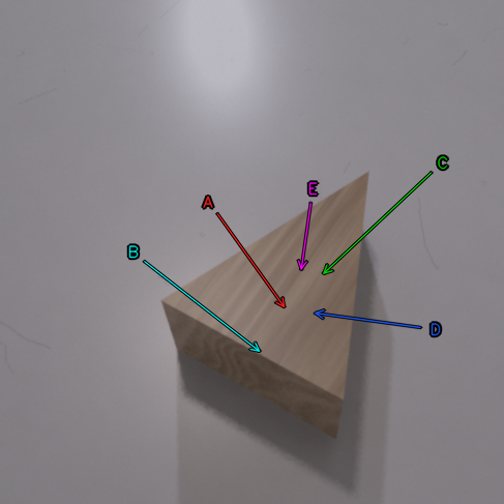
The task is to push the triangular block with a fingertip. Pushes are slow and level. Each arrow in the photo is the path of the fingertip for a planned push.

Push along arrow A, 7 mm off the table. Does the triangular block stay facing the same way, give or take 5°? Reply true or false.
true
